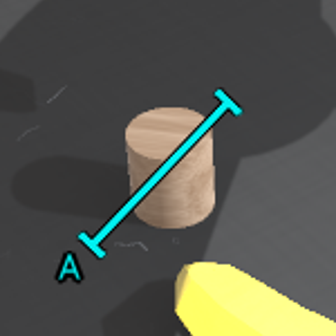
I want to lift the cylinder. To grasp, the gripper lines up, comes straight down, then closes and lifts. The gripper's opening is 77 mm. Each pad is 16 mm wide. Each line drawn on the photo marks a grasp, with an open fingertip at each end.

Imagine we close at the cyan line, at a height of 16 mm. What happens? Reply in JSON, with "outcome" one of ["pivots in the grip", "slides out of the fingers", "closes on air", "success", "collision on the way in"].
{"outcome": "success"}
